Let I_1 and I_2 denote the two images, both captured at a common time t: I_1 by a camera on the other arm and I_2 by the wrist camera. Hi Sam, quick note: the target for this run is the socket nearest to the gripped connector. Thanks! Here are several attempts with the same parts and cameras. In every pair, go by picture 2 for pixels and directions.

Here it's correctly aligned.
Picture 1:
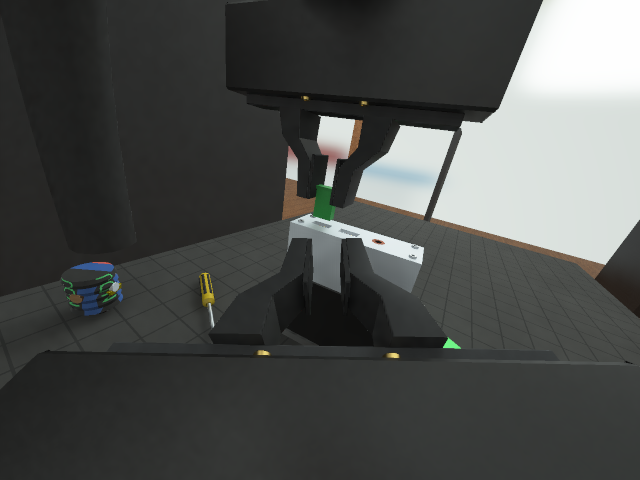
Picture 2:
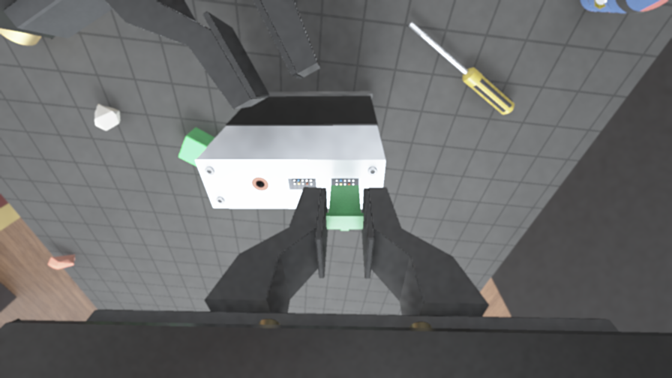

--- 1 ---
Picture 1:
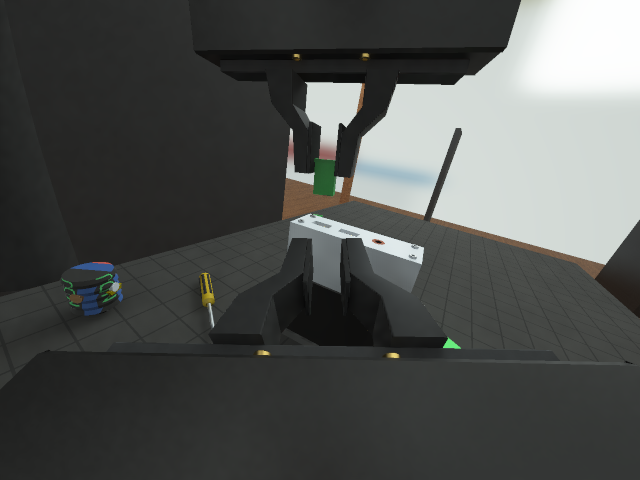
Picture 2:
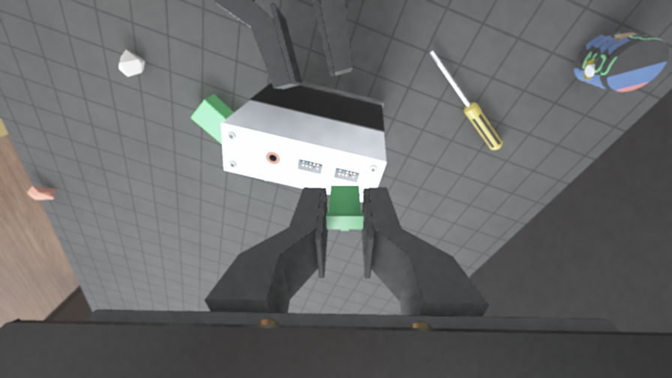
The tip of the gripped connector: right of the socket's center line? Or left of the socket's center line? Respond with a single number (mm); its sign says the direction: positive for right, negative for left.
+0.3

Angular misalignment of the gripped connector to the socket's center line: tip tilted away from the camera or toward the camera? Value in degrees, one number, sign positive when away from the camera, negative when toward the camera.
-0.5
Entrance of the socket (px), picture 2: (346, 175)
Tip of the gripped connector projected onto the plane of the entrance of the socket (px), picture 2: (348, 166)
